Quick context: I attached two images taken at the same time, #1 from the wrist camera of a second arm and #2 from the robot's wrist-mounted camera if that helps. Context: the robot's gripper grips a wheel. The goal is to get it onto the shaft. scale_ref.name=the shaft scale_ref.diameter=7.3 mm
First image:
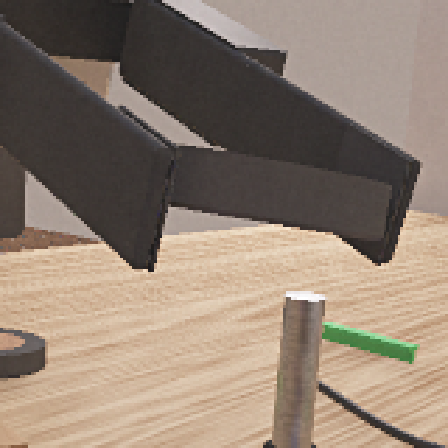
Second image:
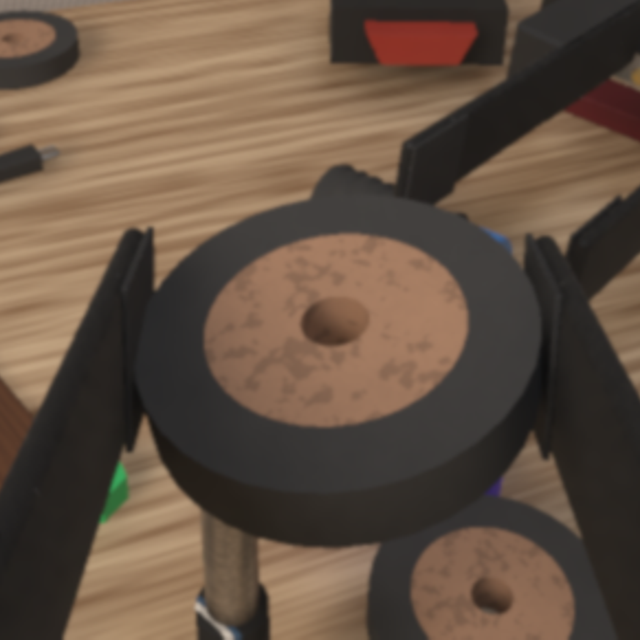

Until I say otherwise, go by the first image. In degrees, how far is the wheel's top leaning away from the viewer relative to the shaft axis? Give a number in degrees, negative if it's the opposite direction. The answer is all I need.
+7
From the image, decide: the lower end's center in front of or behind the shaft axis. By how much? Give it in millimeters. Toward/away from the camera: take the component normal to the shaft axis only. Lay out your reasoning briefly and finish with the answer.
The first image: lower end at [247, 218], shaft at [305, 296]
The second image: lower end at [343, 378], shaft at [227, 459]
Let g be the gap along the axis, d the offset away from the first image's camera, and s the offset to the right in the first image
s ≈ -10.8 mm
In the first image it looks 11.7 mm out along the axis: 0.98 g + 0.18 d = 11.7
In the second image it looks 13.7 mm across the axis (right is positive): -0.69 d - 0.72 s = 13.7
Solving: g = 13.5 mm, d = -8.6 mm
Answer: 8.6 mm in front
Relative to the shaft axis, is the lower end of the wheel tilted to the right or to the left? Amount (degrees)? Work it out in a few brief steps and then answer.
Lower end at [247, 218]
10 mm back along its center line: [257, 158]
If it were straight, that would be at [252, 157]
The difference has a component of 4.5 px to the right
At about 6.17 px/mm, that's 4.5 / 6.17 = 0.7 mm
Its top leans asin(0.7 / 10) = 4° that way, so its lower end points to the left
Answer: 4° left
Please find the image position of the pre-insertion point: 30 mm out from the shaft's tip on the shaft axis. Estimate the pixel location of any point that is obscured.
[321, 122]
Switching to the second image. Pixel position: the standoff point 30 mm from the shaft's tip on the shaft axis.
[220, 264]
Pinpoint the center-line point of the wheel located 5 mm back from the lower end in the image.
[338, 347]
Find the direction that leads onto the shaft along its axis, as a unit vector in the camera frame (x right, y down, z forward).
[-0.02, 0.87, 0.50]
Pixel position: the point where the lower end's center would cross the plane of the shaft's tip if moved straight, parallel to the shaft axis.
[340, 460]
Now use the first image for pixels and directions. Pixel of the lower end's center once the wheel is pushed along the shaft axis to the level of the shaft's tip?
[241, 299]
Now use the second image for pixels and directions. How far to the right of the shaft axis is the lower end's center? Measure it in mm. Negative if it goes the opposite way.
+13.7
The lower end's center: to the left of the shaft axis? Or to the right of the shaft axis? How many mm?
13.7 mm right
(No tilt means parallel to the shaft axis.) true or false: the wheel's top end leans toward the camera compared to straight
true
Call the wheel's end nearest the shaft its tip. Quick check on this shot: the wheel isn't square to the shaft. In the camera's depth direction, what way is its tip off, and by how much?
Away from the camera, 3°
